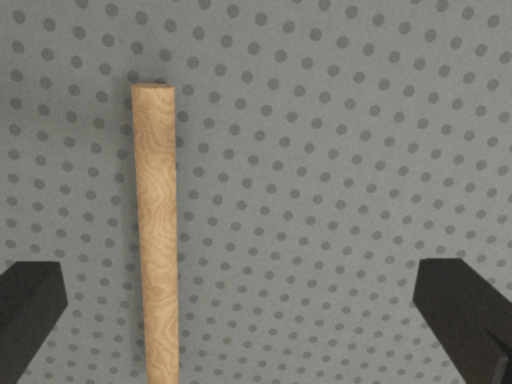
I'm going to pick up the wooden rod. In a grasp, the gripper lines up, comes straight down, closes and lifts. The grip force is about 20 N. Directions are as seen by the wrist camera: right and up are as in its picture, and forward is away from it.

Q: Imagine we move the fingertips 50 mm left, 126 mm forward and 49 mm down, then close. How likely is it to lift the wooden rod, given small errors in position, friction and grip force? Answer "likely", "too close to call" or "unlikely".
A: too close to call

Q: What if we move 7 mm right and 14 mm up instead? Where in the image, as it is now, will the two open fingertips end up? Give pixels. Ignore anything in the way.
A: (91, 233) and (441, 231)

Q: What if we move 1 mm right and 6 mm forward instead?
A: (76, 278) and (408, 275)
